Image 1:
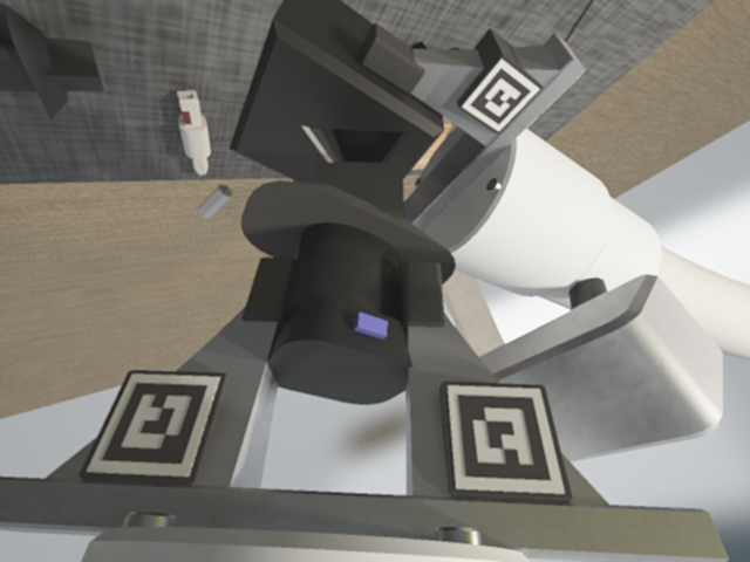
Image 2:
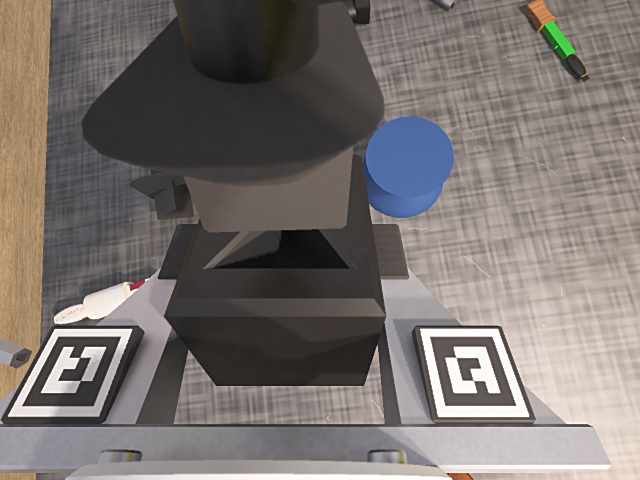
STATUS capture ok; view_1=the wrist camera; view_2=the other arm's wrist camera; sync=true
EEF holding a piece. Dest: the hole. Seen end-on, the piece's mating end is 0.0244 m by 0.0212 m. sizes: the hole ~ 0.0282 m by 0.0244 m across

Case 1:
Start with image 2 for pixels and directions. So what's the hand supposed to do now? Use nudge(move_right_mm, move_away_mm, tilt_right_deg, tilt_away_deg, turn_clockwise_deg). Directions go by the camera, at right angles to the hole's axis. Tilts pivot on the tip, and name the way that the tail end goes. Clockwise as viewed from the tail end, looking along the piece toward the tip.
nudge(0.3, 2.3, 0, 0, 3)
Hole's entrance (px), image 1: (356, 156)
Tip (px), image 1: (360, 182)
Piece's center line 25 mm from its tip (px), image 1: (354, 243)
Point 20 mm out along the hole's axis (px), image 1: (350, 198)
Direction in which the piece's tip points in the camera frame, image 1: [0.04, -0.79, 0.61]
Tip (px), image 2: (278, 204)
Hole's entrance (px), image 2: (283, 235)
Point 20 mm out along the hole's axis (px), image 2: (274, 158)
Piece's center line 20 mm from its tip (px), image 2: (264, 99)
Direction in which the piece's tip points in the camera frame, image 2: [0.00, 0.67, 0.74]
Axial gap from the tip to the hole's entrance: 11.3 mm
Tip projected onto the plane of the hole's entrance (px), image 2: (283, 244)
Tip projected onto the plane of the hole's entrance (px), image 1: (362, 159)
